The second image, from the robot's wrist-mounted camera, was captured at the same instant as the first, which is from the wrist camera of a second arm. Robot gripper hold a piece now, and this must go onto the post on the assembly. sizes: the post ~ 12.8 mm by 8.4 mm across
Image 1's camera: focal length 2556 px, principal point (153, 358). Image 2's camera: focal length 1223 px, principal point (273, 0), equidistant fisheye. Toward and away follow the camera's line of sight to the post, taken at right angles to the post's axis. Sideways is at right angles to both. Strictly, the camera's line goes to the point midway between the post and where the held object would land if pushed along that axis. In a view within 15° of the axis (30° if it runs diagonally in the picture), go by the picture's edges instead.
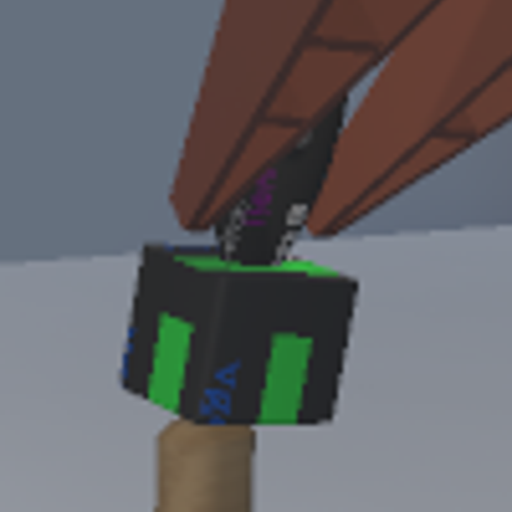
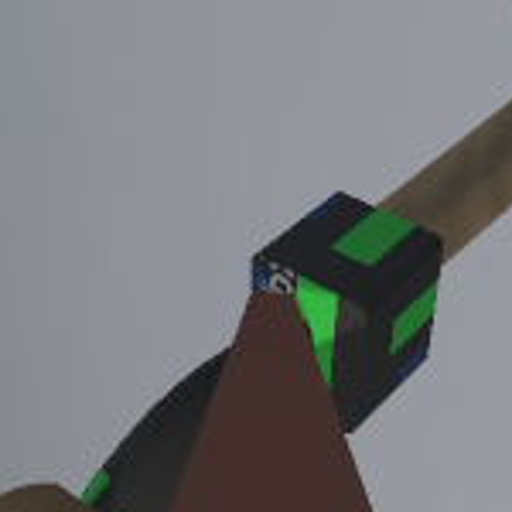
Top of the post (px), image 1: (206, 419)
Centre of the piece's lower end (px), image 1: (225, 404)
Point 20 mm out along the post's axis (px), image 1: (212, 245)
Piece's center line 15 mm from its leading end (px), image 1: (248, 276)
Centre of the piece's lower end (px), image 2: (382, 276)
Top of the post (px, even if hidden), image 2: (377, 262)
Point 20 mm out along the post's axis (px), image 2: (267, 349)
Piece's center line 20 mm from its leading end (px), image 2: (285, 363)
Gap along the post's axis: 2.1 mm
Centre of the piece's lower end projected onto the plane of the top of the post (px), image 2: (393, 267)
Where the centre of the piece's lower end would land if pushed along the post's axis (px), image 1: (224, 423)

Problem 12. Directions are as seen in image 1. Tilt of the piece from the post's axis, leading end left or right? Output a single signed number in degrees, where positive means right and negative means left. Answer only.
-8

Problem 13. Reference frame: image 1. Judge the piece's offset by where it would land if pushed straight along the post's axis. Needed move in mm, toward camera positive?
-1.7 mm

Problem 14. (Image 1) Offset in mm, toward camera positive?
1.7 mm

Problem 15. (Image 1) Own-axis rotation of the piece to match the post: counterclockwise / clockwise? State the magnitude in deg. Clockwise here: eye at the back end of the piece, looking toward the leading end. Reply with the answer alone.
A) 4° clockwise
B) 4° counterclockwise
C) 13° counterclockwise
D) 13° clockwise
C

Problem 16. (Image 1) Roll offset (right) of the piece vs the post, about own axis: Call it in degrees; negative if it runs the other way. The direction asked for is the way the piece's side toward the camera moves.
-13
